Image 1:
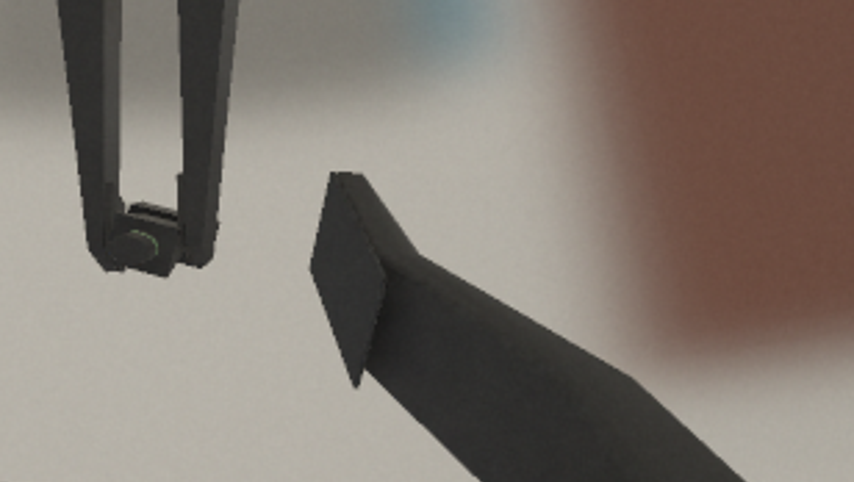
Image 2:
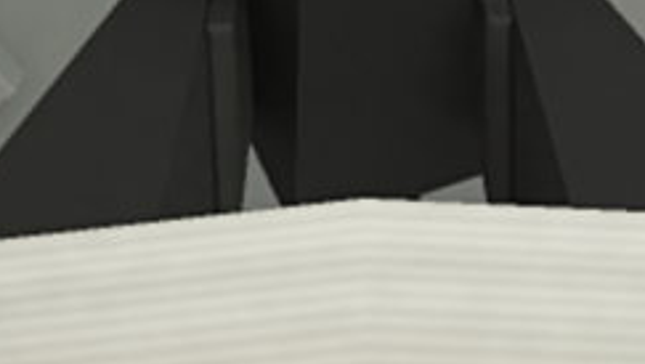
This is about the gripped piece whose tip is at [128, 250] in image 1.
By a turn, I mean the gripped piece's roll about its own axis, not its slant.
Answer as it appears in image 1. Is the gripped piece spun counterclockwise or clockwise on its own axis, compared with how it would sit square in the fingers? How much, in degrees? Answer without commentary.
Clockwise, 20.8°
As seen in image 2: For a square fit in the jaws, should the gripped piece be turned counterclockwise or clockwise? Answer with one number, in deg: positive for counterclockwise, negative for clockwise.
-20.8
